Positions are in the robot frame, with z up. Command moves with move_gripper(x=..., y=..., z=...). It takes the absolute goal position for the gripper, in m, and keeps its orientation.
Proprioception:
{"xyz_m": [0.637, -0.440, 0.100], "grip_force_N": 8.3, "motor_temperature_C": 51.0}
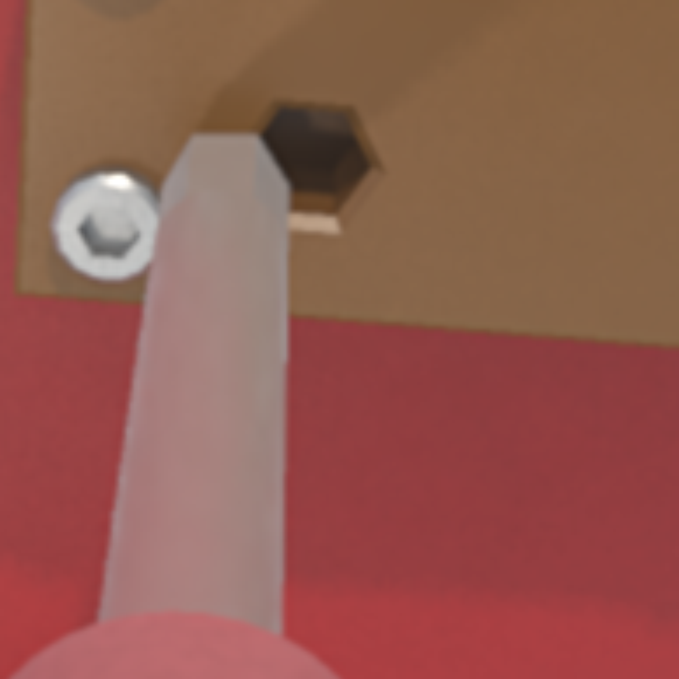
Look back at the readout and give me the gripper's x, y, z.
[0.637, -0.440, 0.100]
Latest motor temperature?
51.0 C
